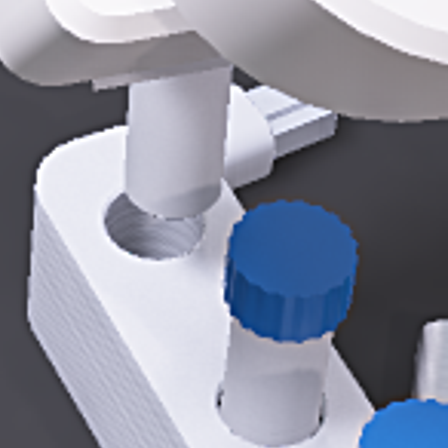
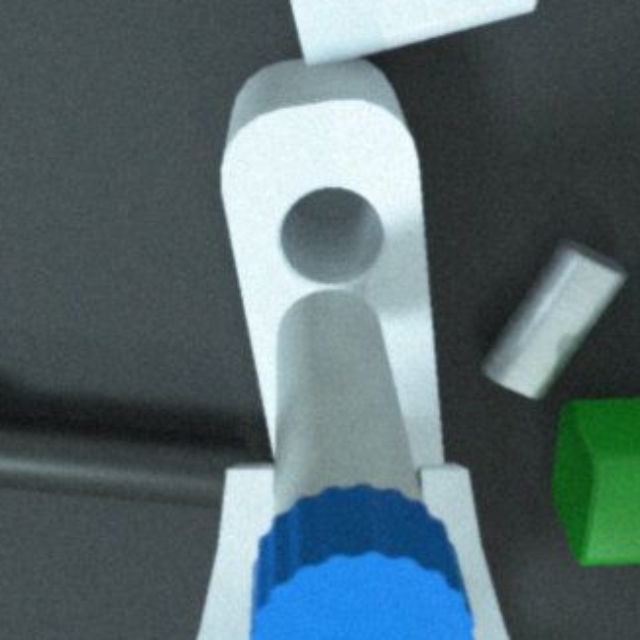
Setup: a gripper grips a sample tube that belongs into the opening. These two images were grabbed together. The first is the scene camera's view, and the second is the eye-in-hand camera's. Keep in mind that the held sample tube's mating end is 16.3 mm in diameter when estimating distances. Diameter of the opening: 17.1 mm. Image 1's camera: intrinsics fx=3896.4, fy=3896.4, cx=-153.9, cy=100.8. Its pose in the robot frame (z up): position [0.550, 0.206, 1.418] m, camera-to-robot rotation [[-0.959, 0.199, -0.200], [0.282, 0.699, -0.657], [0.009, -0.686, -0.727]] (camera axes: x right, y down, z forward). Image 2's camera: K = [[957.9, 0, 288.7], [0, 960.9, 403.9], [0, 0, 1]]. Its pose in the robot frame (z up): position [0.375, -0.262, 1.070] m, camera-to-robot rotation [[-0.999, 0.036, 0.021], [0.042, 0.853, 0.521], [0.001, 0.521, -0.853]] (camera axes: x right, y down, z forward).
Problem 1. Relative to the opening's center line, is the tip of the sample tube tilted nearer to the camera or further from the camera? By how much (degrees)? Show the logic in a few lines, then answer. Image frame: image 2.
Tip at (329, 336)
50 mm back along its center line: (349, 522)
If it were straight, that would be at (346, 548)
The difference has a component of 24.7 px nearer to the camera
At about 7.22 px/mm, that's 24.7 / 7.22 = 3.4 mm
Its tail end leans asin(3.4 / 50) = 4° that way, so its tip points further from the camera
Answer: 4° further

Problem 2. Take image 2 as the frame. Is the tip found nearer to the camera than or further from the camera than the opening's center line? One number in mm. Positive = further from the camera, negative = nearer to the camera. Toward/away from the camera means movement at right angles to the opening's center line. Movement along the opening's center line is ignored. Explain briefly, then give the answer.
Image 2: tip at (329, 336), opening at (332, 238)
Image 1: tip at (172, 188), opening at (155, 219)
Let g be the gap along the axis, d the offset away from image 2's camera, and s the offset to the right in image 2
s ≈ -1.9 mm
In image 2 it looks 14.7 mm out along the axis: 0.37 g + 0.93 d + 0.01 s = 14.7
In image 1 it looks 5.5 mm out along the axis: 0.67 g - 0.66 d + 0.34 s = 5.5
Solving: g = 17.8 mm, d = 8.7 mm
Answer: +8.7
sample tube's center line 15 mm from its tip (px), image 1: (177, 122)
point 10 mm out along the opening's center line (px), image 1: (158, 180)
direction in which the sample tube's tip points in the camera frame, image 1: [0.00, 0.73, 0.68]
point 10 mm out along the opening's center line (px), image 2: (334, 262)
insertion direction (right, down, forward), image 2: [0.00, -0.52, 0.85]
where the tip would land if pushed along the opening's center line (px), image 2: (325, 288)
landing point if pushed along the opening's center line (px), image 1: (165, 259)
